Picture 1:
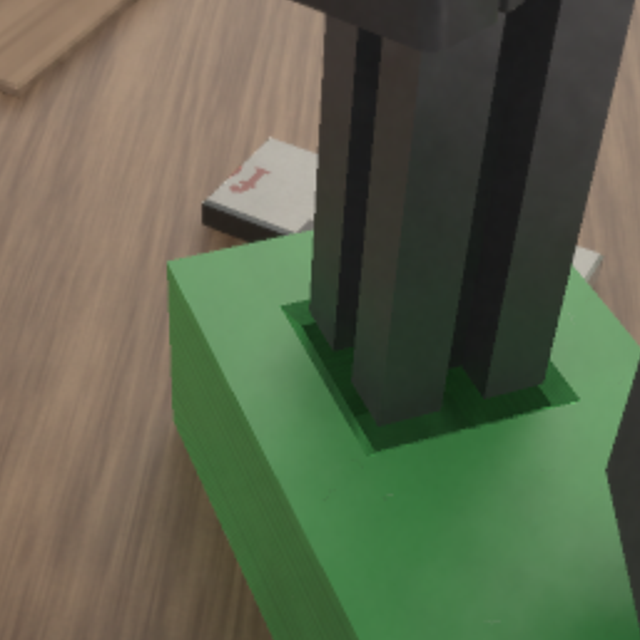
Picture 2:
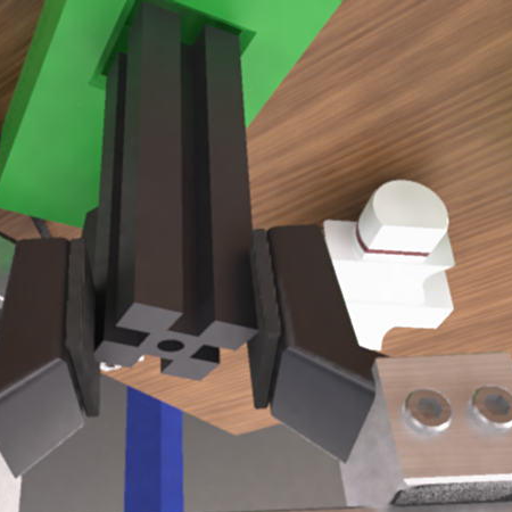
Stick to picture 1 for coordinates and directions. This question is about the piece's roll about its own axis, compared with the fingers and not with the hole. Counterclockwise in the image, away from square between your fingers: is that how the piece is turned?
No
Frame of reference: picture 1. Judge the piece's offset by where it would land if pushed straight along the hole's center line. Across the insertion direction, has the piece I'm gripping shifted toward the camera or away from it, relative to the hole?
It has shifted away from the camera.
